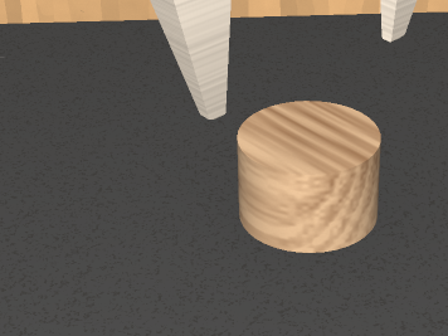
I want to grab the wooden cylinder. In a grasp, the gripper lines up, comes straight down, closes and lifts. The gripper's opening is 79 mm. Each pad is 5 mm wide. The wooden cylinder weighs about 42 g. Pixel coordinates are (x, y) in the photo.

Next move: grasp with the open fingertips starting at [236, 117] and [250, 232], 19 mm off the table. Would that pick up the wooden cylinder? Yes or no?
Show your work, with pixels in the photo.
Way in: clear.
The fingers overlap it by 14 mm from their tips.
They meet a corner or a slope.
That's too steep for friction to hold.
Answer: No
